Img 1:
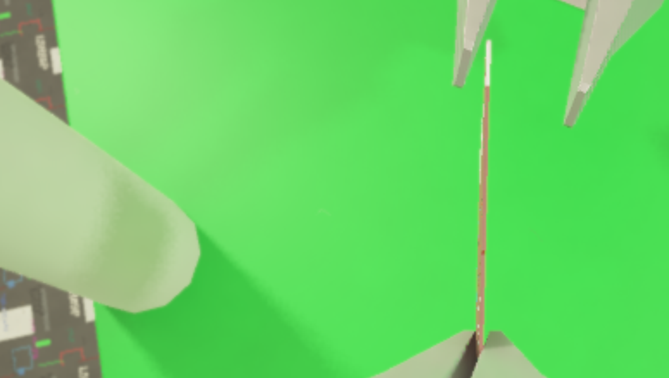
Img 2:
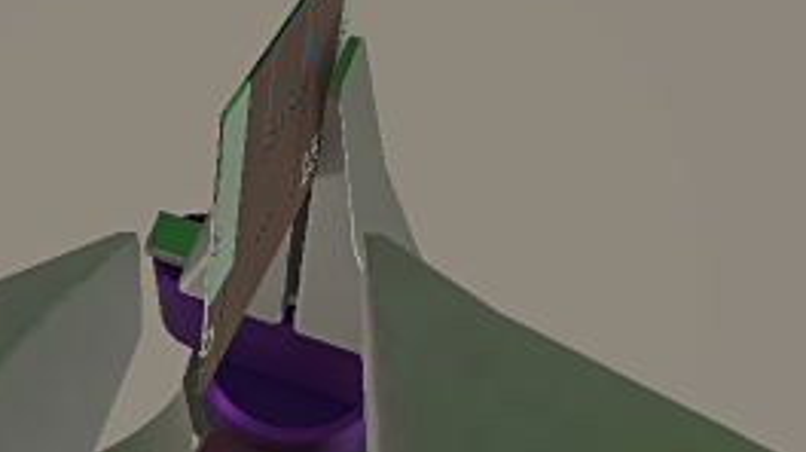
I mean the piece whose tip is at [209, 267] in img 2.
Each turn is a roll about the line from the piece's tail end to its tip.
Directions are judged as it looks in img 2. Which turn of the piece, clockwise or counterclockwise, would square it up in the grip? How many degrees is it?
Clockwise, 5 degrees
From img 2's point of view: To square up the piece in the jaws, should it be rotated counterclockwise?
No
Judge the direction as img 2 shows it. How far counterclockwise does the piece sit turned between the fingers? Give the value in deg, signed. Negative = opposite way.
5
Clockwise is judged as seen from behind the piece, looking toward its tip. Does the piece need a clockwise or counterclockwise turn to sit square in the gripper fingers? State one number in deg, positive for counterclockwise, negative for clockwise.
5
